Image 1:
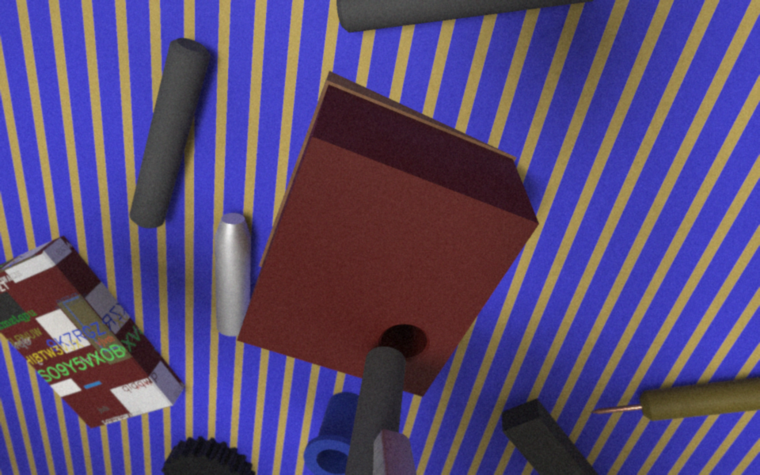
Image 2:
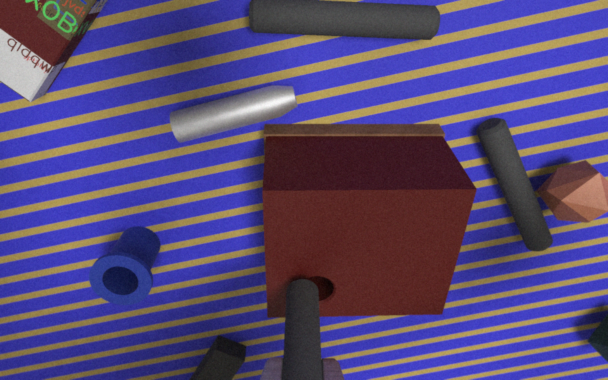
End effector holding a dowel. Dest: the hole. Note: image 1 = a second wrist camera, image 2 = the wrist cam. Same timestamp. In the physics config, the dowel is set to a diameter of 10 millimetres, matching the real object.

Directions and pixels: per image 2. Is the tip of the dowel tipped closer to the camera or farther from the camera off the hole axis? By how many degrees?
Farther, 5°
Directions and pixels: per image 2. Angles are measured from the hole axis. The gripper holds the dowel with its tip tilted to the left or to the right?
The tip is tilted to the right.
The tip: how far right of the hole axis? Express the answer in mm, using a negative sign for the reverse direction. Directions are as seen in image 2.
-4
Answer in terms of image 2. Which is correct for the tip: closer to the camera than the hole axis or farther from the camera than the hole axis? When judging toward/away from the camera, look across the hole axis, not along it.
Closer
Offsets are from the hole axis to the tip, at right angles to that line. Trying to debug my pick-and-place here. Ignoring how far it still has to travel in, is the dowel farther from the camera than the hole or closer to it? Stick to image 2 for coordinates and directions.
Closer
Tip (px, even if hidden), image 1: (386, 357)
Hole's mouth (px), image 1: (404, 343)
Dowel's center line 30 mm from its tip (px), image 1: (371, 462)
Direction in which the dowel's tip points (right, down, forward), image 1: [0.11, -0.55, 0.83]
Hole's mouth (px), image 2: (316, 290)
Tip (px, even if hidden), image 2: (302, 288)
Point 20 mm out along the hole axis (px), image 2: (320, 342)
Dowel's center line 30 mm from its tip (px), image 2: (302, 367)
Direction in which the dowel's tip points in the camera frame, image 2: [0.00, -0.49, 0.87]
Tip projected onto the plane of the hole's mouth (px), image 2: (302, 284)
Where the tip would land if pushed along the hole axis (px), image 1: (386, 351)
